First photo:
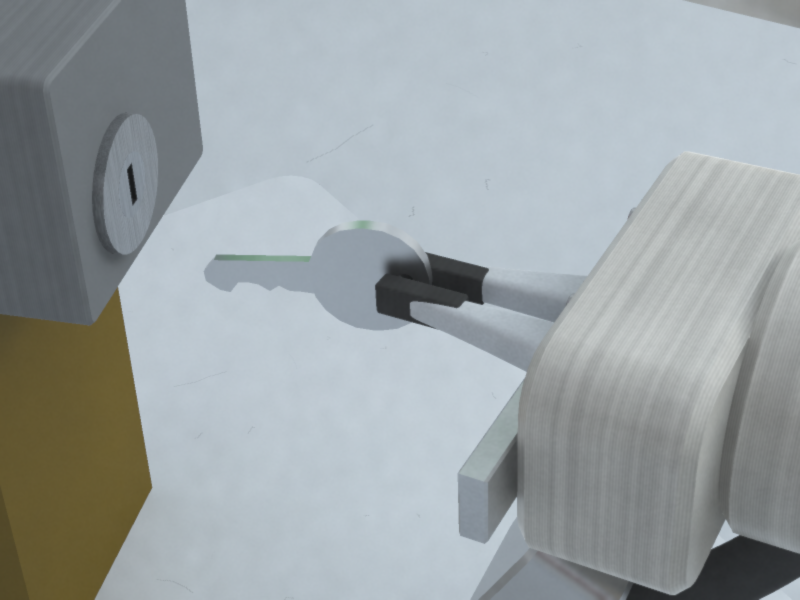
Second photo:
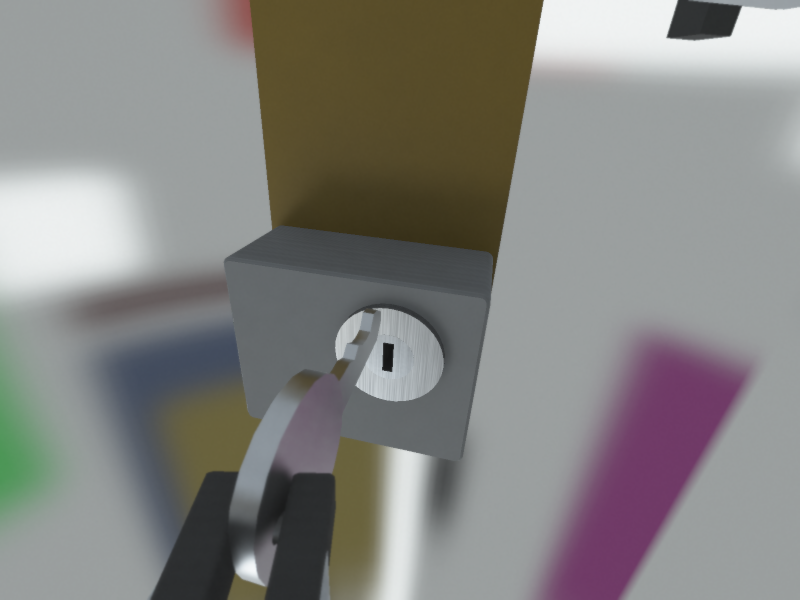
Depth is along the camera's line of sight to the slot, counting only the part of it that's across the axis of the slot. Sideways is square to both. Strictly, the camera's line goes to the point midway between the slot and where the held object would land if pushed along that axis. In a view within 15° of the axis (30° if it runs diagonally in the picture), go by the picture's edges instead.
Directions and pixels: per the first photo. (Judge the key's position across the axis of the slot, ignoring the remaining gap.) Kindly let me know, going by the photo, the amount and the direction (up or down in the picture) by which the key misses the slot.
Down, 18.0 mm
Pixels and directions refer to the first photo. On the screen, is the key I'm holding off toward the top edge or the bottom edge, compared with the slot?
bottom
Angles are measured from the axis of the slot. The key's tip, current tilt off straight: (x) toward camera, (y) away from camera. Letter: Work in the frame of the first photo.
y
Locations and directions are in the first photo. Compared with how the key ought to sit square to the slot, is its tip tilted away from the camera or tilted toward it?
Away from the camera
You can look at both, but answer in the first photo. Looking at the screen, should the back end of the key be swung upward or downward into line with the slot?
downward
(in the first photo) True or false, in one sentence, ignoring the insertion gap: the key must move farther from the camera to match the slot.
False, it must not move farther from the camera.
